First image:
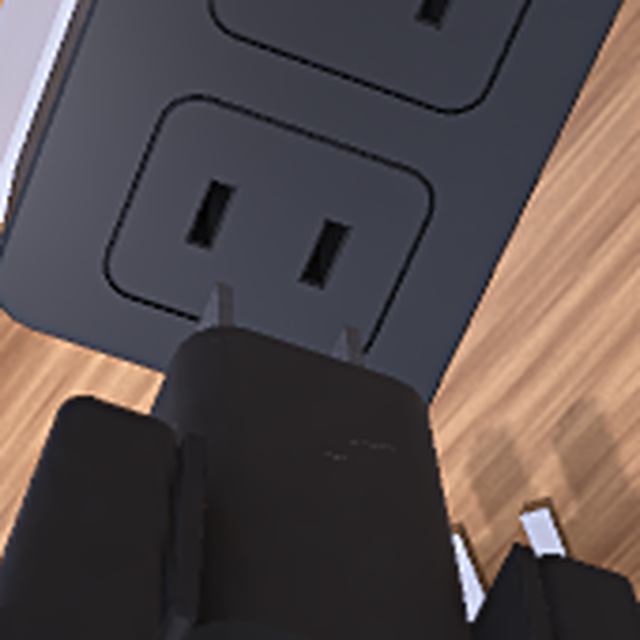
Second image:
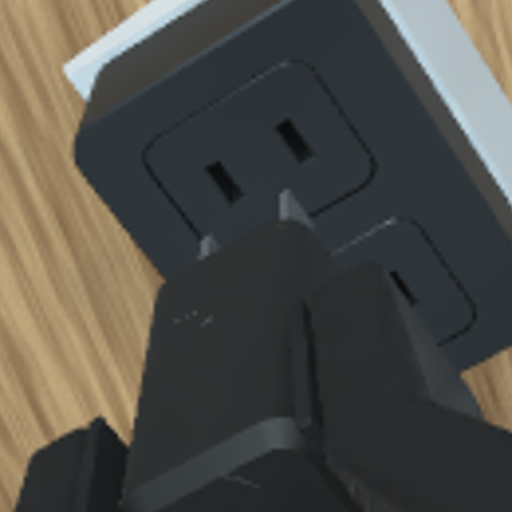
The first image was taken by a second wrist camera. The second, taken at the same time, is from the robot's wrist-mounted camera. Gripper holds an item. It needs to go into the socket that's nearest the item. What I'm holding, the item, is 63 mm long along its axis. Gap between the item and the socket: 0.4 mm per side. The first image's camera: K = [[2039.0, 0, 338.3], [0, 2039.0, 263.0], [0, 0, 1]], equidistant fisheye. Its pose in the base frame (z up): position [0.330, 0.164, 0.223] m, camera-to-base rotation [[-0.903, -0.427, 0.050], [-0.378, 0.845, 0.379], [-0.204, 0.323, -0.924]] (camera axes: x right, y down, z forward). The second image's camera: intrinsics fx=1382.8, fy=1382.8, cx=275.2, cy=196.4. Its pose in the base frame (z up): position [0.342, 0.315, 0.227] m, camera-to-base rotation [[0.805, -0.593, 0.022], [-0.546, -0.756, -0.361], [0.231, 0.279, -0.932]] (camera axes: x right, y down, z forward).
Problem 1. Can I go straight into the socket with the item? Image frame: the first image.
Yes. It's lined up and straight, so guide it straight in.
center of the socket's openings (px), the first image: x=268, y=234
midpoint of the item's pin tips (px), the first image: x=276, y=331
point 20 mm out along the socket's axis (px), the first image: x=274, y=322
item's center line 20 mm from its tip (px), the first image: x=283, y=440
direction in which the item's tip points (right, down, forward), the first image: [-0.06, -0.43, 0.90]
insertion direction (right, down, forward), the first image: [-0.06, -0.43, 0.90]
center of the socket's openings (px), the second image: x=259, y=163
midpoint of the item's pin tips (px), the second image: x=257, y=230
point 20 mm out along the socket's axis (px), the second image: x=257, y=223
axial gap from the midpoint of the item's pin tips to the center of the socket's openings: 22 mm
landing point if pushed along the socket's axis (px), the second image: x=259, y=164
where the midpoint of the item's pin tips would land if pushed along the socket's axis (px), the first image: x=269, y=233
